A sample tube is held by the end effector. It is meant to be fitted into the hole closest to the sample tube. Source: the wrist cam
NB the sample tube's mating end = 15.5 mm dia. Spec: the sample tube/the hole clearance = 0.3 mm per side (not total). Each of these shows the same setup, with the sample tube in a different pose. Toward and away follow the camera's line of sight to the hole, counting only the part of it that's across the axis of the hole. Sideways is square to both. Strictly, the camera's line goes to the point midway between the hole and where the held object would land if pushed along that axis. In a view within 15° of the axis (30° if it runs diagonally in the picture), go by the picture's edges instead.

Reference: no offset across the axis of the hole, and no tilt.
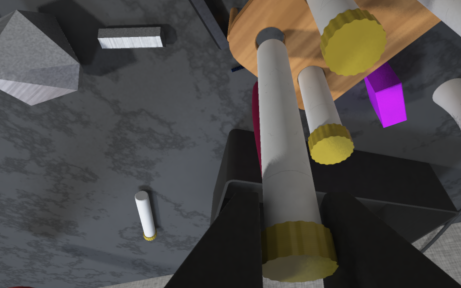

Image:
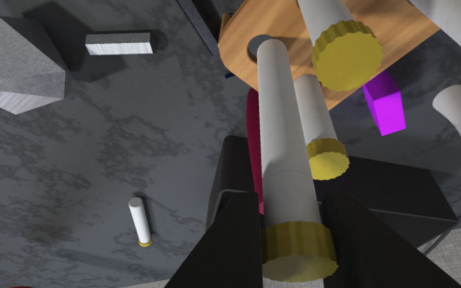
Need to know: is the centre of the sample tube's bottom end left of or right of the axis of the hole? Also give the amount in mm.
4.5 mm right
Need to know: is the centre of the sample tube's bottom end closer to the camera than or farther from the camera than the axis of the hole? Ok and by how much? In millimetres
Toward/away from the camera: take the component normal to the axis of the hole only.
0.9 mm farther
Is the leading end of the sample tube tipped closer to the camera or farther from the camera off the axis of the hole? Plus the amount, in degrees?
0 degrees

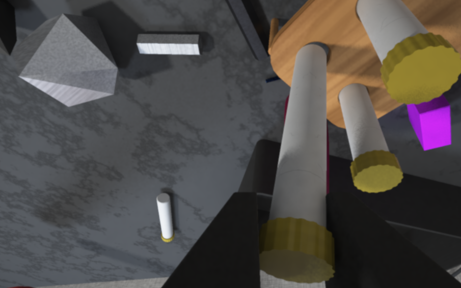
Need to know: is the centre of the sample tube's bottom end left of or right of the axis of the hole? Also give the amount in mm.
1.7 mm left
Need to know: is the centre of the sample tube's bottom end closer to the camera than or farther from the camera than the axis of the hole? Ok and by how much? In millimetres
0.6 mm closer
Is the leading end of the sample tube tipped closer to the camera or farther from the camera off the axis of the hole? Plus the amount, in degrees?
2 degrees farther

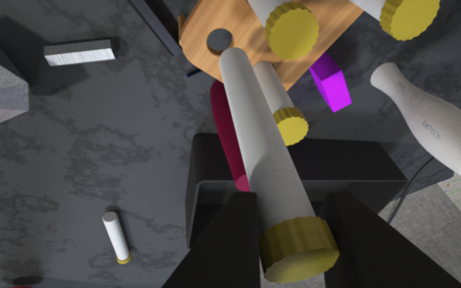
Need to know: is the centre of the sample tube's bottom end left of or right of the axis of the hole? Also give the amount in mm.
3.7 mm right
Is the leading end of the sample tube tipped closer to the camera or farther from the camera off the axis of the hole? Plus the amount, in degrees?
0 degrees

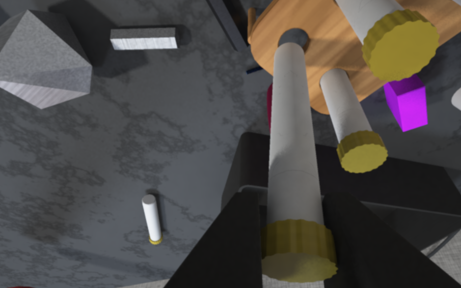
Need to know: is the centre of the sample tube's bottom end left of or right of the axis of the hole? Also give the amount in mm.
3.9 mm left
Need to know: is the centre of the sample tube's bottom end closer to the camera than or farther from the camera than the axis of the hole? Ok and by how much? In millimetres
3.0 mm farther
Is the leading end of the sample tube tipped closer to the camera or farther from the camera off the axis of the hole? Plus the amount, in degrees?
3 degrees farther

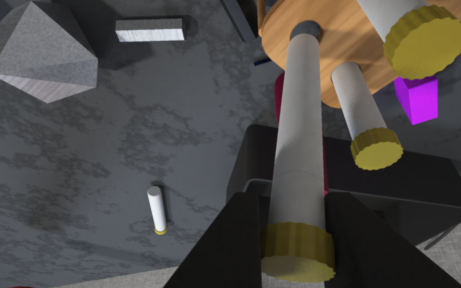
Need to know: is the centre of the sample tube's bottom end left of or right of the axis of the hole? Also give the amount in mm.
2.9 mm left
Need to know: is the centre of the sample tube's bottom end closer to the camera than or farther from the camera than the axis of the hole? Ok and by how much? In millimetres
2.1 mm farther
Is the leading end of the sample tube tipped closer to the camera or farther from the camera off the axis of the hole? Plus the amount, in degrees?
4 degrees farther

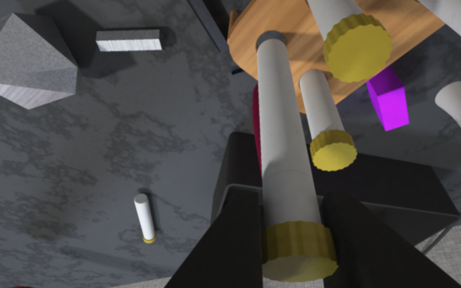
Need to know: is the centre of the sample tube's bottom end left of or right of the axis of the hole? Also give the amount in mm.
0.2 mm left
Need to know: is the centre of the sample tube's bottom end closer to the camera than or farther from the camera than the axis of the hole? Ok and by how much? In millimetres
0.1 mm closer
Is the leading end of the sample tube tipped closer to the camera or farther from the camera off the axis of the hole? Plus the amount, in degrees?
0 degrees

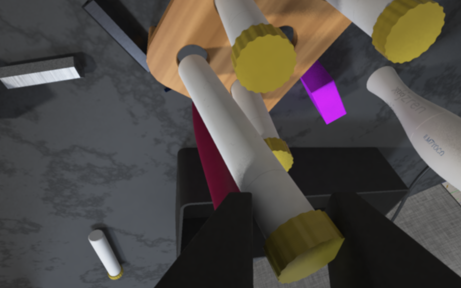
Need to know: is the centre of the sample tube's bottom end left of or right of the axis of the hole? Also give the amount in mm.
0.7 mm left
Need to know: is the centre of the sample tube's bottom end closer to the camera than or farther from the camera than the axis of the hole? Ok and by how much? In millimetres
2.1 mm farther
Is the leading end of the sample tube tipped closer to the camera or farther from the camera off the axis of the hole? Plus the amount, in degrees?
2 degrees farther
